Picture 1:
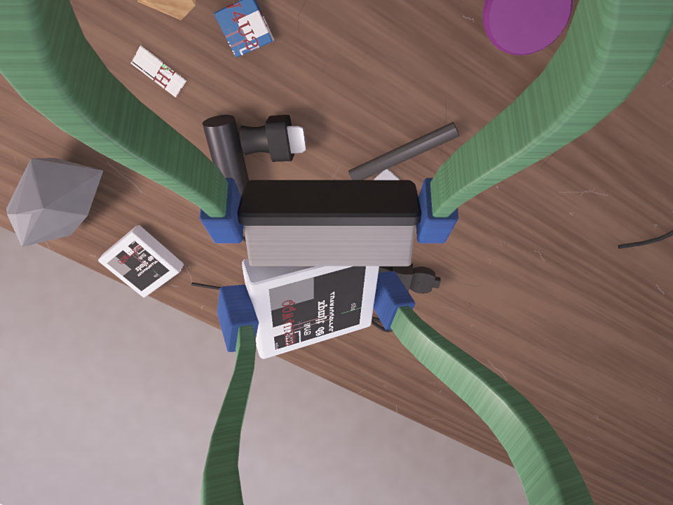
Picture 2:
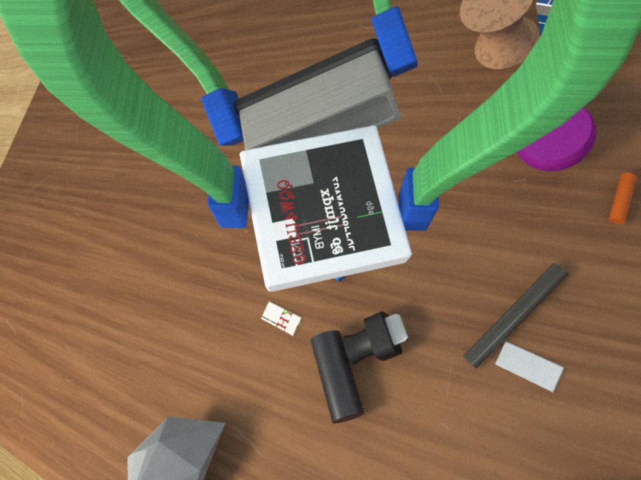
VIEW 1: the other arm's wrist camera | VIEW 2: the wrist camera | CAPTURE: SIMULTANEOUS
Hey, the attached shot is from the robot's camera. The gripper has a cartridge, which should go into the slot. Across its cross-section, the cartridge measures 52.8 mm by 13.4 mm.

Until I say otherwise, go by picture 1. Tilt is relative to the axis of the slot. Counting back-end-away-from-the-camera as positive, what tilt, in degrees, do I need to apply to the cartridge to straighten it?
-8 degrees
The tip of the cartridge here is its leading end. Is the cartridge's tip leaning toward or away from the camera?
It's leaning toward the camera.
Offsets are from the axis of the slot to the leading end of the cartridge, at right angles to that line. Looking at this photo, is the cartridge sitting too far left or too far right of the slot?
It's sitting too far left.
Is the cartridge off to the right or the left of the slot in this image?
The left
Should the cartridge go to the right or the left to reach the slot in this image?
The right
